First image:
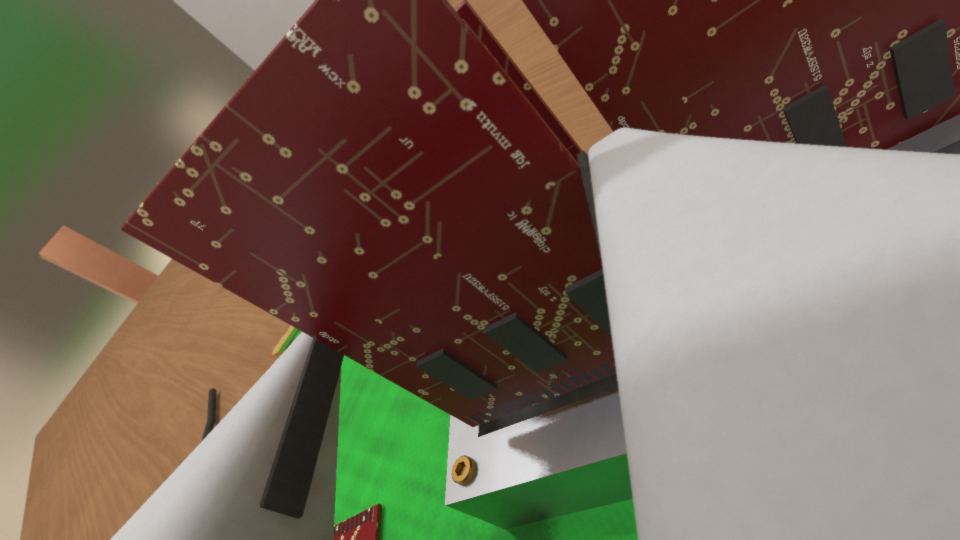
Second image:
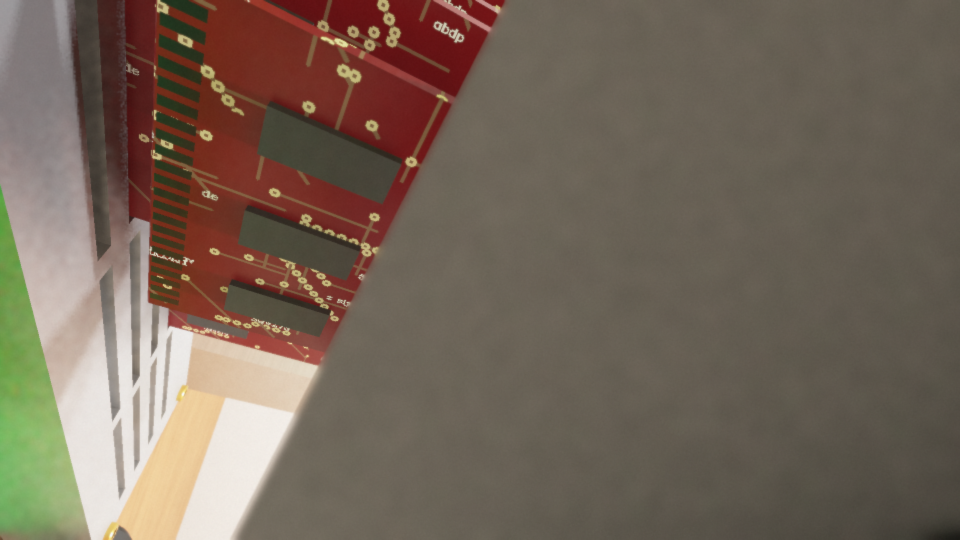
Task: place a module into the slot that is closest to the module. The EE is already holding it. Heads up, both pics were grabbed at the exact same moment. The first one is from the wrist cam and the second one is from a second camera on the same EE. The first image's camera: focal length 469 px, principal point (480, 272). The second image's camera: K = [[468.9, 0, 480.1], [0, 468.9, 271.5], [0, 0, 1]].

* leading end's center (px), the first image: (575, 385)
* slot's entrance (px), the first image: (575, 394)
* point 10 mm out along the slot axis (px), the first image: (545, 371)
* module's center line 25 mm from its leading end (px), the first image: (485, 314)
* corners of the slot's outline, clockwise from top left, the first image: (478, 423), (697, 339), (703, 355), (478, 437)
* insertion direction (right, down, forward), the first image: [0.64, 0.54, 0.54]
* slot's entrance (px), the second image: (93, 104)
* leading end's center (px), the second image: (153, 175)
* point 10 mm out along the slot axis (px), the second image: (197, 144)
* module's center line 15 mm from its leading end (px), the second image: (291, 225)
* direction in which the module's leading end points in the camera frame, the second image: [-0.88, -0.34, -0.33]
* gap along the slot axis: 7 mm
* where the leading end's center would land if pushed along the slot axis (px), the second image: (80, 149)
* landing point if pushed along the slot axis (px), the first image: (596, 400)
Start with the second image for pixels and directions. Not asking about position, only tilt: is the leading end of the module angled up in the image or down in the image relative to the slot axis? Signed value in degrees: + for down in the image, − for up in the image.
0
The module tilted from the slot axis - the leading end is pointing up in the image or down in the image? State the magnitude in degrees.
0°
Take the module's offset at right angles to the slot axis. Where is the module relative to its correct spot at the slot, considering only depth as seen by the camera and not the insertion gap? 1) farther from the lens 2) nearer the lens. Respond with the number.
1
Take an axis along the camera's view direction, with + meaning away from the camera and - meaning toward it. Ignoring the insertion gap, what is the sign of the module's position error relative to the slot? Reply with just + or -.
+
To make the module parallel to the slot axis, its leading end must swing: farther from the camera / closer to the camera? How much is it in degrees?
0°
